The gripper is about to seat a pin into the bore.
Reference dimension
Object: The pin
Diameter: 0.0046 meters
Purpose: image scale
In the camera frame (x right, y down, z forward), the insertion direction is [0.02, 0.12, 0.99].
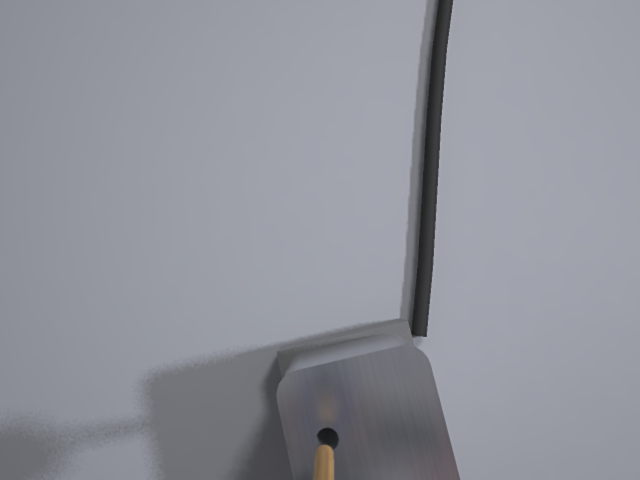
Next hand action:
Move the pin 0.7 mm right. Then slide it straight in.
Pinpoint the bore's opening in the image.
[327, 439]
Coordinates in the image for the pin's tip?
[324, 453]
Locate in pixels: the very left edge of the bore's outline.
[316, 439]
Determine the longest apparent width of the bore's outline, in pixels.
24
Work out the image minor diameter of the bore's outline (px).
23
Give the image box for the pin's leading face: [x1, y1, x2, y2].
[317, 446, 331, 461]
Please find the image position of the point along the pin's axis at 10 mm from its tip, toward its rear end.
[323, 469]
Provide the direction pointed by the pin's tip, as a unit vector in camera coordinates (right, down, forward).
[0.02, 0.12, 0.99]
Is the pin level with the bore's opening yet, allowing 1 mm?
No
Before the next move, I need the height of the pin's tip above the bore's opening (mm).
10.9
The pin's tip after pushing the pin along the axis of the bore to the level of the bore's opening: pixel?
[324, 439]
